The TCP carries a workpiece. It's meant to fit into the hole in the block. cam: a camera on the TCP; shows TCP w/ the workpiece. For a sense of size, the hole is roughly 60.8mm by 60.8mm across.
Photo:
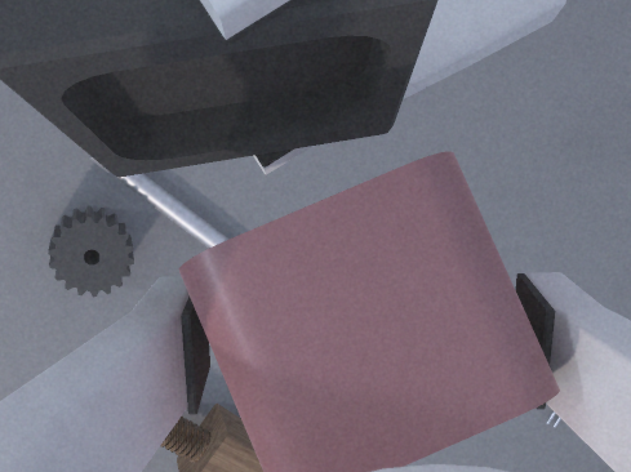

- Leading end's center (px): (317, 228)

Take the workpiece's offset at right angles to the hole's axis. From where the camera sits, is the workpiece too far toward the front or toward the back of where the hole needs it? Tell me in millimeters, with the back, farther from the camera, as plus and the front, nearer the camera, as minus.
+11 mm

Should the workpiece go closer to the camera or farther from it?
Closer
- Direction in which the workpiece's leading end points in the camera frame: [-0.40, -0.92, 0.06]
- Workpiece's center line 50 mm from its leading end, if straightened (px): (355, 454)
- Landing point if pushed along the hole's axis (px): (297, 114)

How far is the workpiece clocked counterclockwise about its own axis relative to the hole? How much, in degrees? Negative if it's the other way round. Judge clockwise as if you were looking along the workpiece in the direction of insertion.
0
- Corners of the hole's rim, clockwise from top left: (41, 83), (397, 26), (372, 125), (127, 165)

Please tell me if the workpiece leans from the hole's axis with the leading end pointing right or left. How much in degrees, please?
Left, 14 degrees

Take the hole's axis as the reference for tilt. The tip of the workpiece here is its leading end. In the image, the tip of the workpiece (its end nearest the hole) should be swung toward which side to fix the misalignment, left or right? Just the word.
right

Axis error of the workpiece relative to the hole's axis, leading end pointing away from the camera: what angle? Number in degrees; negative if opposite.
1
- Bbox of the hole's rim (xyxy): [41, 26, 397, 165]

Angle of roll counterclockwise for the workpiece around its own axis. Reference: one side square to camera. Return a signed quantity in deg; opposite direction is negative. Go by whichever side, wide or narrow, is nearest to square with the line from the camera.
-4
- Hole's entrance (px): (238, 108)
